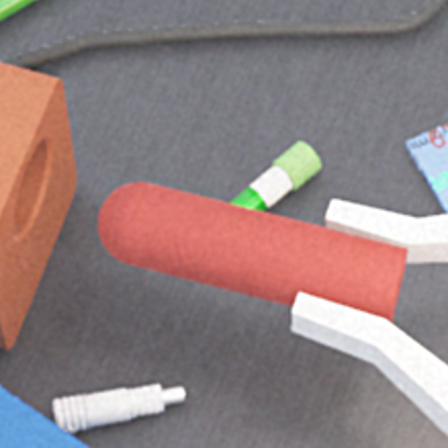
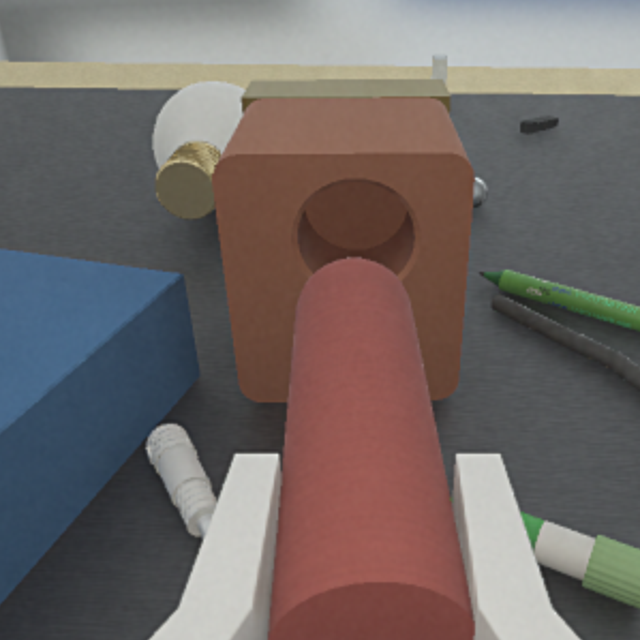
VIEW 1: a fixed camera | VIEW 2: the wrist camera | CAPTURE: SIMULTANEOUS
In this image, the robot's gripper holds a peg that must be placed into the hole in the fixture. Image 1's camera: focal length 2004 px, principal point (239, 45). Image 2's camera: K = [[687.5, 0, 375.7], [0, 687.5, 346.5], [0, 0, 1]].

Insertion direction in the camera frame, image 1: [-0.95, -0.26, 0.16]
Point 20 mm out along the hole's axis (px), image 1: (95, 206)
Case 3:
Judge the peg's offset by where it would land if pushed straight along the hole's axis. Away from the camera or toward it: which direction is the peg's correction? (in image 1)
Toward the camera.
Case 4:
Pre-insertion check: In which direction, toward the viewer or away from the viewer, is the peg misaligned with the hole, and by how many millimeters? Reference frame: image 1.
Away from the viewer, 1.9 mm
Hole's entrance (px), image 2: (356, 241)
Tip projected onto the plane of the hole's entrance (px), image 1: (32, 194)
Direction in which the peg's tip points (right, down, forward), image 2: [-0.06, -0.54, 0.84]
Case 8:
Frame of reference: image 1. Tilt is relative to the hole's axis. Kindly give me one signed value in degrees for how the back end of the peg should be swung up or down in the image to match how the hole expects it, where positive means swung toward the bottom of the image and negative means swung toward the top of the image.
+2°
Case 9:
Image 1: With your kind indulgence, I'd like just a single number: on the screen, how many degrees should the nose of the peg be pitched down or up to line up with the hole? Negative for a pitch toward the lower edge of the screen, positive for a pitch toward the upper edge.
+2°
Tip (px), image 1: (100, 214)
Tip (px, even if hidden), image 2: (352, 289)
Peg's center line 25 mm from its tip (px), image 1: (179, 234)
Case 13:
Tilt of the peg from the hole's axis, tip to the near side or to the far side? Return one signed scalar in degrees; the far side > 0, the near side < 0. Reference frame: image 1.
-1
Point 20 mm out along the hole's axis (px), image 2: (356, 276)
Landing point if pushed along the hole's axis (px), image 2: (352, 250)
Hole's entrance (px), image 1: (33, 188)
